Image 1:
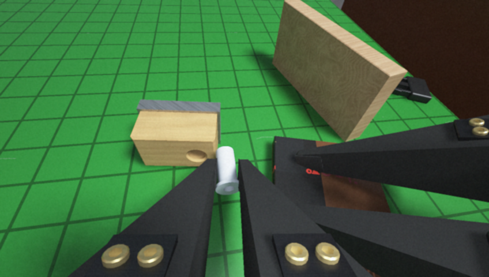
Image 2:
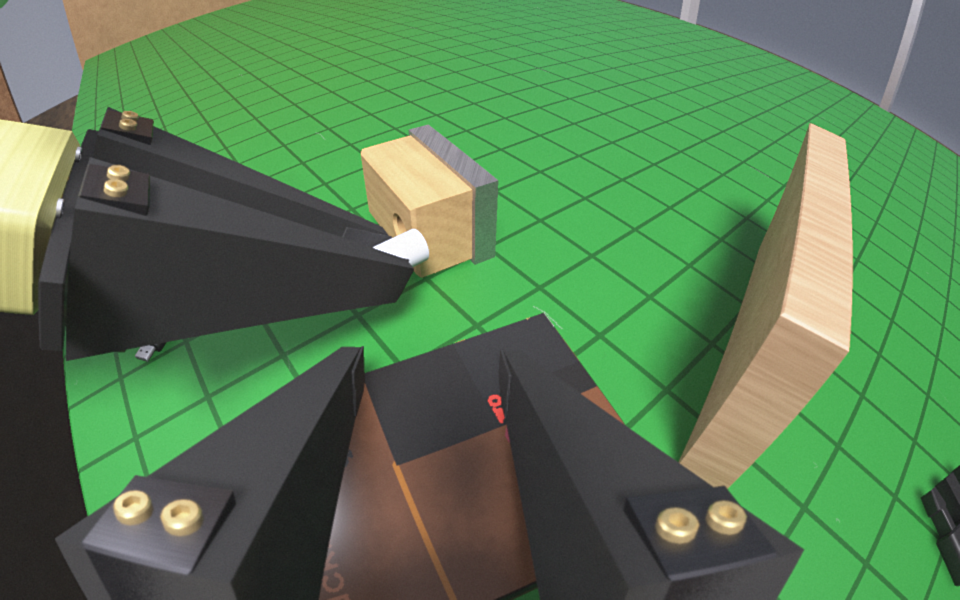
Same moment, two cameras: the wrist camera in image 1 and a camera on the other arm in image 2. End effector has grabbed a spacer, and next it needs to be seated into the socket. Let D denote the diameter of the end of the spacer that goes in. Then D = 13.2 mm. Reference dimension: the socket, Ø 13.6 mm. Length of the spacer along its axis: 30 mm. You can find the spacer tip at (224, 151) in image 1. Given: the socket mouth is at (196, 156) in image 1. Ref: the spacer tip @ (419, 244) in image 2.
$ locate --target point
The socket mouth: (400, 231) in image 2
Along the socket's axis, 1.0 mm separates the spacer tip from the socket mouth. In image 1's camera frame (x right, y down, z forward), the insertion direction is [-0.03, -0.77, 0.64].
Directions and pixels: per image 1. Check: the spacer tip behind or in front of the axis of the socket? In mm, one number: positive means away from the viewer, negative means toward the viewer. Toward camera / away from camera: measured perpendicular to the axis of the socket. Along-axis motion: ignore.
-10
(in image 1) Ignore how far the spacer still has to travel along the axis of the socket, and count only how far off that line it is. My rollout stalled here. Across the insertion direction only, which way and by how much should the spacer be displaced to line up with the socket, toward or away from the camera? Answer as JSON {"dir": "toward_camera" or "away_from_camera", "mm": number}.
{"dir": "away_from_camera", "mm": 10}
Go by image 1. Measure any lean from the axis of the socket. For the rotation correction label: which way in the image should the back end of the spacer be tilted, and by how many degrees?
Left, 7°
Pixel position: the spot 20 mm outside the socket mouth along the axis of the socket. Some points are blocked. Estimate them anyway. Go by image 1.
(193, 179)
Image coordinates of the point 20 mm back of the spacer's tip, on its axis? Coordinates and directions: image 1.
(227, 175)
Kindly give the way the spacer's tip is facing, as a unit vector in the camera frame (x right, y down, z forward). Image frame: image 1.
[-0.16, -0.77, 0.62]
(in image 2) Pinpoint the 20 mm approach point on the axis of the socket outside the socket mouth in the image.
(357, 247)
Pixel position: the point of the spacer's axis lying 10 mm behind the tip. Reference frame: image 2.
(397, 255)
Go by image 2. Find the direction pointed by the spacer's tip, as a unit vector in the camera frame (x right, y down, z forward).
[0.79, -0.44, 0.43]
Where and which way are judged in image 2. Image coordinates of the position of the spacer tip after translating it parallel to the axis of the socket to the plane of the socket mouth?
(421, 244)
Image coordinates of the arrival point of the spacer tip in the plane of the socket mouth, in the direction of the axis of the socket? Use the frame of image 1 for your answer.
(224, 150)
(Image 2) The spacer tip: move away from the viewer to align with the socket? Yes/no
Yes
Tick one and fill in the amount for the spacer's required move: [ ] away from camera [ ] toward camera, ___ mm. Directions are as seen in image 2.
Away from camera, 21 mm
